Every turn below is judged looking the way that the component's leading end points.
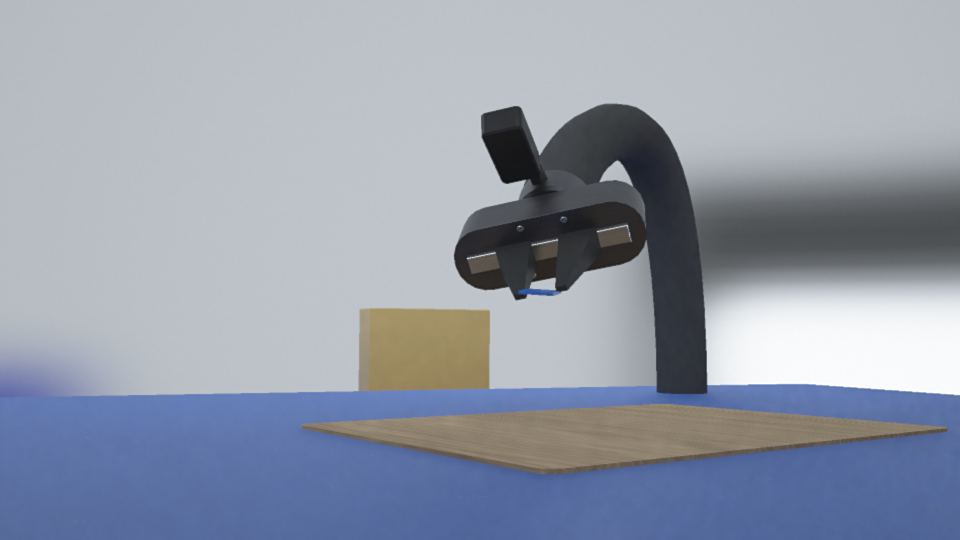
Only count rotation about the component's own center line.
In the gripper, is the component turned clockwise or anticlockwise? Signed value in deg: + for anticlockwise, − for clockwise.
14
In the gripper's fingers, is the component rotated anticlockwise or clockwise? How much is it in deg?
Anticlockwise, 14°
